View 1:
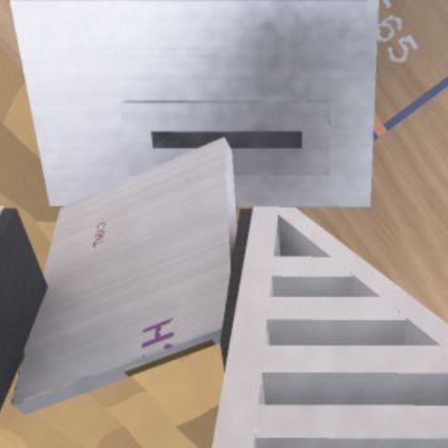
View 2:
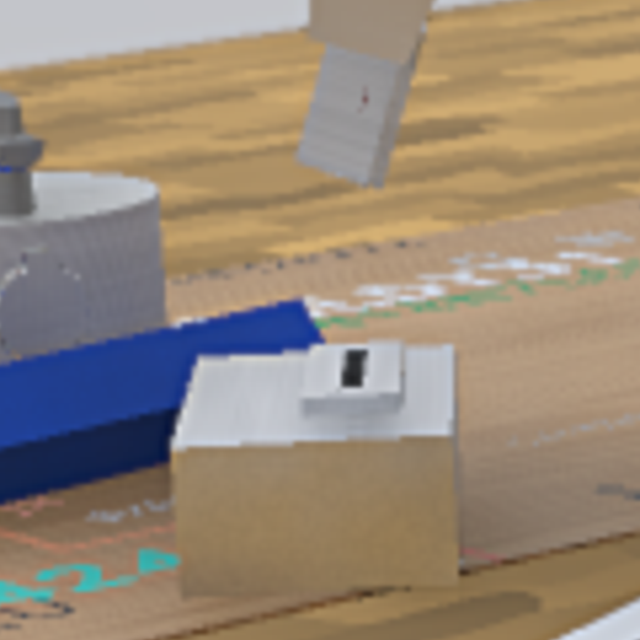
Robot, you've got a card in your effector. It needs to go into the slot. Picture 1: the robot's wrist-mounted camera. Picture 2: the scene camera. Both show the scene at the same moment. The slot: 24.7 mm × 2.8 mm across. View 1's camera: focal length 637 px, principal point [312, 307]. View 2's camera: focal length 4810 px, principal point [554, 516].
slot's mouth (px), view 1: [226, 139]
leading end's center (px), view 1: [144, 178]
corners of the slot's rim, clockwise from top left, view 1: [150, 131], [302, 131], [302, 148], [152, 148]
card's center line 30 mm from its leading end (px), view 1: [125, 355]
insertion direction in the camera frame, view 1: [0.01, -0.45, 0.89]
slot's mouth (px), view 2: [353, 368]
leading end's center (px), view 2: [337, 176]
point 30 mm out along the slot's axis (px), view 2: [339, 123]
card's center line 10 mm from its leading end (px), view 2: [359, 95]
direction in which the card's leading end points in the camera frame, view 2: [-0.27, 0.96, 0.08]
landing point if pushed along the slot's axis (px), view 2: [349, 380]
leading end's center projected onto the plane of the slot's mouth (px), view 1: [181, 137]
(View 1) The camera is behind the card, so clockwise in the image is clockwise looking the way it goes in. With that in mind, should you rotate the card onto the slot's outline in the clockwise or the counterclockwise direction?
Rotate it in the clockwise direction.
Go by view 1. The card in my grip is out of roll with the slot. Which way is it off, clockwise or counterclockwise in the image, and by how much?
Counterclockwise, by 23°.
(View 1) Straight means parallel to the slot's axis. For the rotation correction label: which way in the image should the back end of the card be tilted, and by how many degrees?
Left, 7°
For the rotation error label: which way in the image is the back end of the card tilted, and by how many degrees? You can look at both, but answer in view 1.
Right, 7°
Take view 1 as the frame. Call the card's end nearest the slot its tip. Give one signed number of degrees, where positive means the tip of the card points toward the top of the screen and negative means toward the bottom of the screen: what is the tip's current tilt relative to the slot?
18
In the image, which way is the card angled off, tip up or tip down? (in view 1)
Tip up
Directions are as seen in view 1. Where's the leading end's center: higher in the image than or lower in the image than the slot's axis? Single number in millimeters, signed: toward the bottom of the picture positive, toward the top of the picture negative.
0
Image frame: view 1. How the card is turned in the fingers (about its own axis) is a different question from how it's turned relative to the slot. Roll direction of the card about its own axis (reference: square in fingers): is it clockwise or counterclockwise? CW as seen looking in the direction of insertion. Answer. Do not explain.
counterclockwise
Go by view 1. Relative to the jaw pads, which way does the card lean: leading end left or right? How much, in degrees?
left, 7°
